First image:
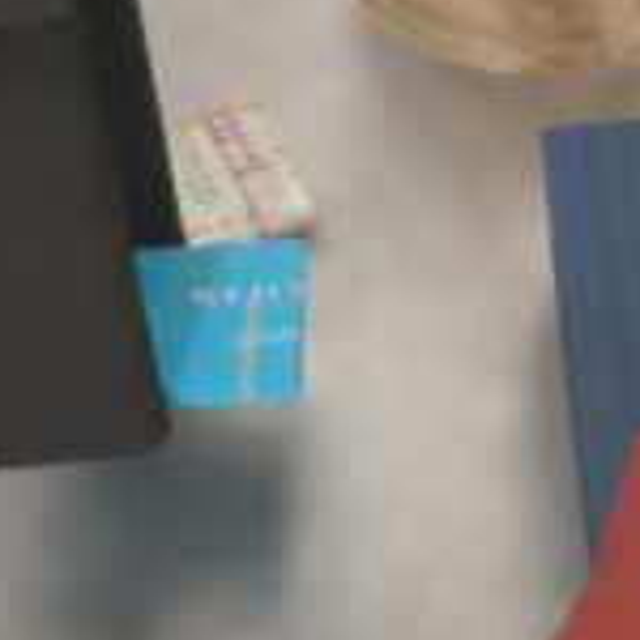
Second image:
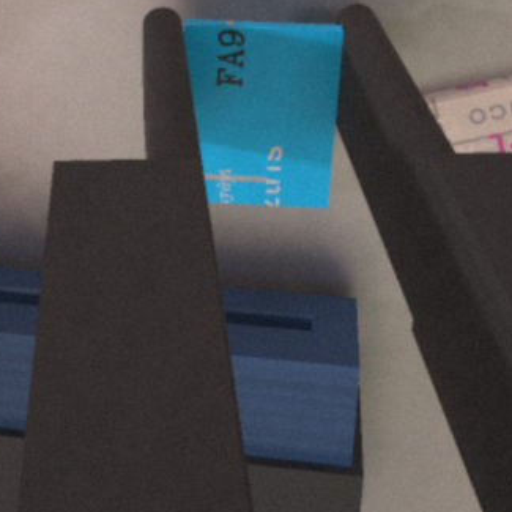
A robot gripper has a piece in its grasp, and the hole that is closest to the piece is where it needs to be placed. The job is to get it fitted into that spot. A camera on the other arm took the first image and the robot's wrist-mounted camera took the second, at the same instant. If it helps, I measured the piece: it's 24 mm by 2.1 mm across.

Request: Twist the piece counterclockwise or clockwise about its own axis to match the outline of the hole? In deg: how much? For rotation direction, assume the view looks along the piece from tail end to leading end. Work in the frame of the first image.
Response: Clockwise, 4°
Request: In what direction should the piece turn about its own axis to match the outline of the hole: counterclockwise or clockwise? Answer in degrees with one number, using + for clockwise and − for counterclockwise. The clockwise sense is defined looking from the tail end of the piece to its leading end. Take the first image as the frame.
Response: 4
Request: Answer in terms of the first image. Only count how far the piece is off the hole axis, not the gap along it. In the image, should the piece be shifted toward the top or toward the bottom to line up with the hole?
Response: Toward the bottom
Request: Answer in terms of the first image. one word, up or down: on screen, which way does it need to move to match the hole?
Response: down
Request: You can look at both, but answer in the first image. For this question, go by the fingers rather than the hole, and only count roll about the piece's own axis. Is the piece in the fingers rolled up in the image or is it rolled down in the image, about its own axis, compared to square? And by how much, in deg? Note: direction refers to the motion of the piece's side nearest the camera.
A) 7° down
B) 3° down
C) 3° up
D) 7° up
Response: A
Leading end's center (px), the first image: x=303, y=314
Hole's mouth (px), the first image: x=561, y=325
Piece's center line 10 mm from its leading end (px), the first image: x=203, y=322
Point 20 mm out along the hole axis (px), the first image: x=368, y=346
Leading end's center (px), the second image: x=253, y=201
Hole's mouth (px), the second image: x=239, y=316
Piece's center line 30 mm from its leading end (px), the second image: x=262, y=36
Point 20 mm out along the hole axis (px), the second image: x=242, y=220
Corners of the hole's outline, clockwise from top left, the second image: x=169, y=303, x=312, y=316, x=312, y=329, x=167, y=315
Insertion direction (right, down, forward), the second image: [0.02, 0.92, 0.39]
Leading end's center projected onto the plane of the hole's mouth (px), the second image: x=249, y=330
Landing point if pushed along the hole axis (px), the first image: x=558, y=288
